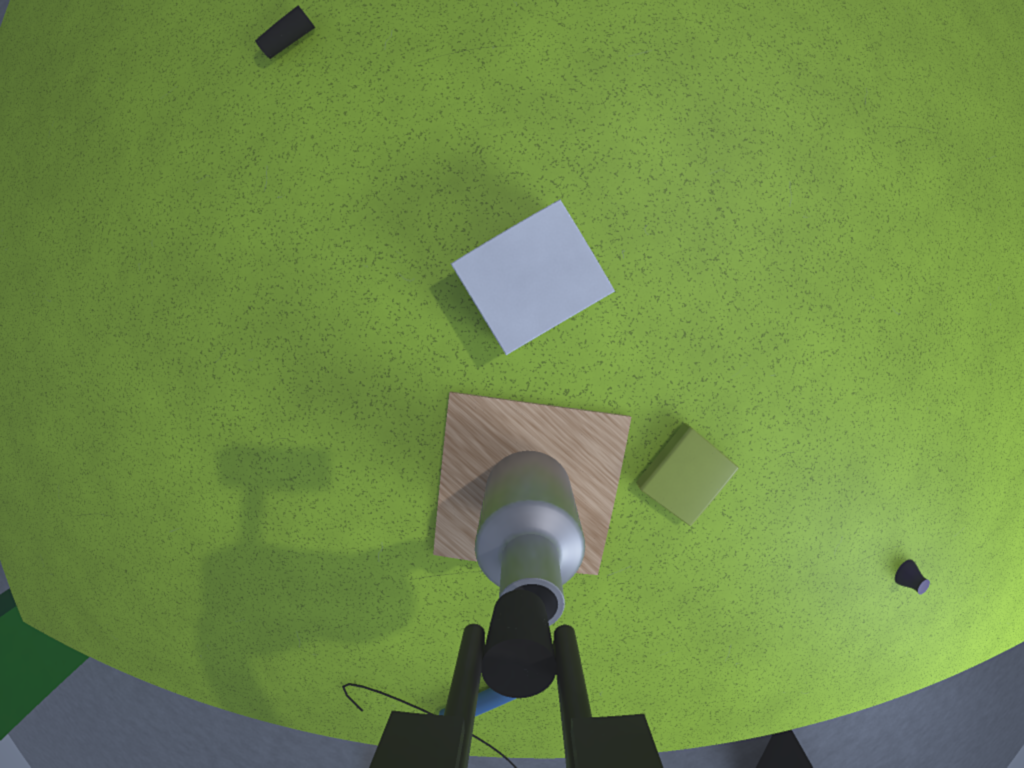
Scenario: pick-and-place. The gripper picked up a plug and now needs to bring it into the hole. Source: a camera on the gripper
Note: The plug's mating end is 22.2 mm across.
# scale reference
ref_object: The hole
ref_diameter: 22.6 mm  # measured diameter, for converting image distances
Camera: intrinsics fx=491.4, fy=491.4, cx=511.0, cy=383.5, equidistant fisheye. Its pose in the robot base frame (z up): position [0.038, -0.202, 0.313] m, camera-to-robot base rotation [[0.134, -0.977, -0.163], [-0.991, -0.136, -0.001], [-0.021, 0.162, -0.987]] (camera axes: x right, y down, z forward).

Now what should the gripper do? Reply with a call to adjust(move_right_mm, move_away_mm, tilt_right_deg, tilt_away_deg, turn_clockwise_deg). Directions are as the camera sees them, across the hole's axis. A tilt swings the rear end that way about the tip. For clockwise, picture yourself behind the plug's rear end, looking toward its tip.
adjust(4.8, 9.1, 0, 9, 0)
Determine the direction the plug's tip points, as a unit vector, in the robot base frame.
[-0.15, -0.02, -0.99]
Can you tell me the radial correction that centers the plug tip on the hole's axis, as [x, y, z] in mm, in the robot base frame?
[-8.2, -6.1, 0.0]
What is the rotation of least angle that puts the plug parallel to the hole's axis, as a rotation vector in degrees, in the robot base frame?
[1, -8, 0]
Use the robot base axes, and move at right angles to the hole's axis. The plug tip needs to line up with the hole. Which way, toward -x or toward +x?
-x
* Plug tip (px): (519, 612)
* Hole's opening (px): (531, 605)
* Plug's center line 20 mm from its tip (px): (519, 638)
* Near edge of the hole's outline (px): (531, 583)
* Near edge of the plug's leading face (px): (519, 589)
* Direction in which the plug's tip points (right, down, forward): [0.02, -0.01, 1.00]
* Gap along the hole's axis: 17.6 mm
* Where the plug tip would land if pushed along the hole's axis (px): (519, 588)
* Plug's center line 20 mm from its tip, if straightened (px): (519, 644)
